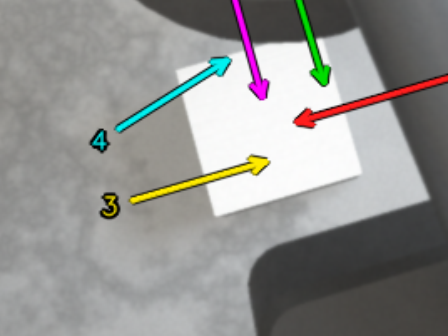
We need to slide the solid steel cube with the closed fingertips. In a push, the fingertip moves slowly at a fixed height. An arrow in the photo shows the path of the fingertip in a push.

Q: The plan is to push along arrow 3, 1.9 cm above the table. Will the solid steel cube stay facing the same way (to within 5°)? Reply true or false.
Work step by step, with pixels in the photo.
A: The push goes from (132, 200) to (265, 161).
In the photo, it goes mostly right.
The center of mass is at (270, 127).
The push's line passes below the center of mass.
Pushing right, below the center of mass, turns it counterclockwise.
Answer: false
